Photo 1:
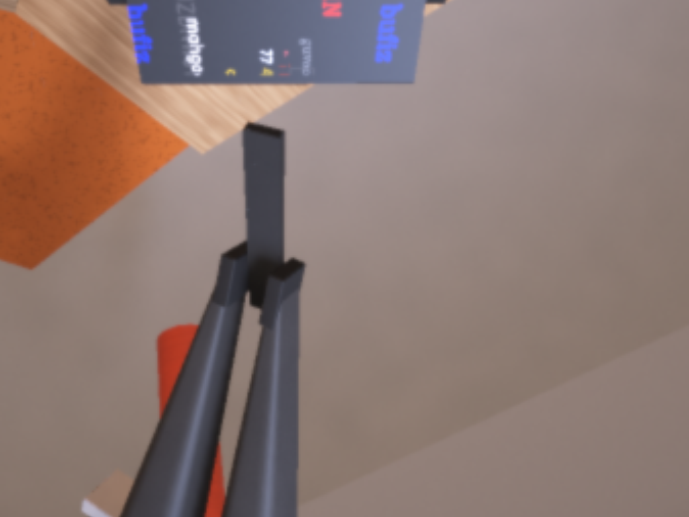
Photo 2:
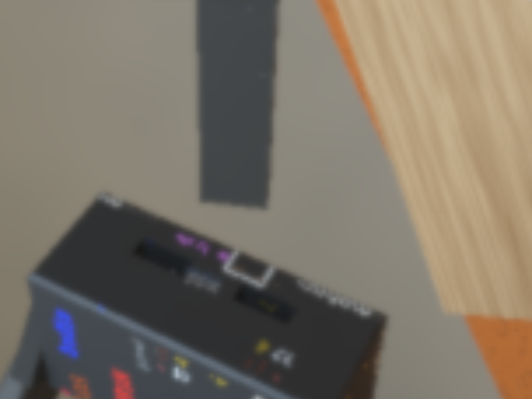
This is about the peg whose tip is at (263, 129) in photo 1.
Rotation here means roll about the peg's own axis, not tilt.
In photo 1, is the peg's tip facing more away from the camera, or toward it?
Toward
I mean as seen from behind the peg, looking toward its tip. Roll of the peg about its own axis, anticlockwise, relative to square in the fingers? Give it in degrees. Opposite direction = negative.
-7.7
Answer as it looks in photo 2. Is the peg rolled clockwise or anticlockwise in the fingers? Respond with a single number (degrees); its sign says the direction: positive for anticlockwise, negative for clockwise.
-7.7
